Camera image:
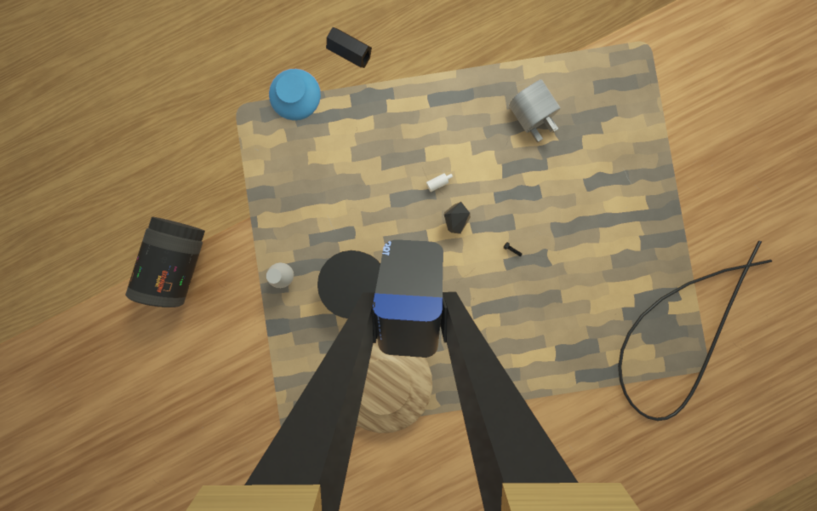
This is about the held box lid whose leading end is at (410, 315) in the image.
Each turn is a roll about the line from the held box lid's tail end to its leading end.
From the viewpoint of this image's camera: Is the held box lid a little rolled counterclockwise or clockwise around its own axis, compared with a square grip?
Clockwise
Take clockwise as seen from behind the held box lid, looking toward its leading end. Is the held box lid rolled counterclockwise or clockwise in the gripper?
Clockwise
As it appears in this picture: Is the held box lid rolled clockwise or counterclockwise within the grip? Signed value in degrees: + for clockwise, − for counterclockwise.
5.1
